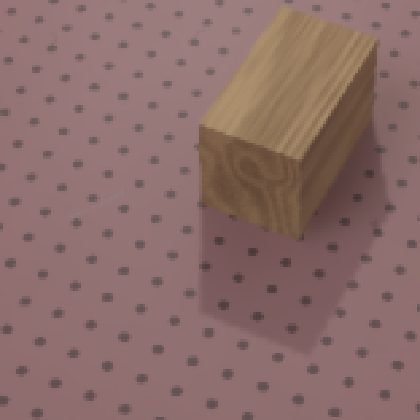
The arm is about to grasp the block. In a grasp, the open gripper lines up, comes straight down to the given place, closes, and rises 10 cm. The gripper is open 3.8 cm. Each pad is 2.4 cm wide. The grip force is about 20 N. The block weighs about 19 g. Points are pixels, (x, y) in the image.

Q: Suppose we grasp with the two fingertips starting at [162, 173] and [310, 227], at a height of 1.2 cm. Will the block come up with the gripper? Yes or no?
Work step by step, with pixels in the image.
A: Way in: clear.
The fingers overlap it by 1.6 cm from their tips.
Width at the pads: 2.5 cm
Once gripped, the pads press on it head-on.
Weight: about 19 g
Center of mass: [290, 120], 2.0 cm horizontally from the middle of where it's gripped
The pads can hold that.
Answer: Yes
